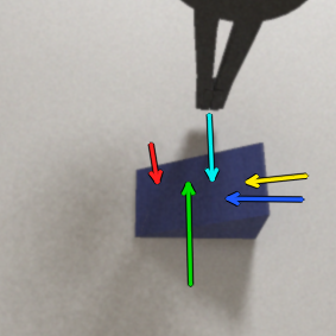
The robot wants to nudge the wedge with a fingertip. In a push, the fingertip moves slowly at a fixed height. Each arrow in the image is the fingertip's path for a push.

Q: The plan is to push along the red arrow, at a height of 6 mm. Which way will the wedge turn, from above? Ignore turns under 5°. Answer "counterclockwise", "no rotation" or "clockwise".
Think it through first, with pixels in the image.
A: The push goes from (151, 144) to (157, 181).
In the image, it goes mostly down.
The center of mass is at (214, 195). Projected to the push's height, it's at (212, 200).
The push's line passes left of the center of mass.
Pushing down, left of the center of mass, turns it counterclockwise.
Answer: counterclockwise
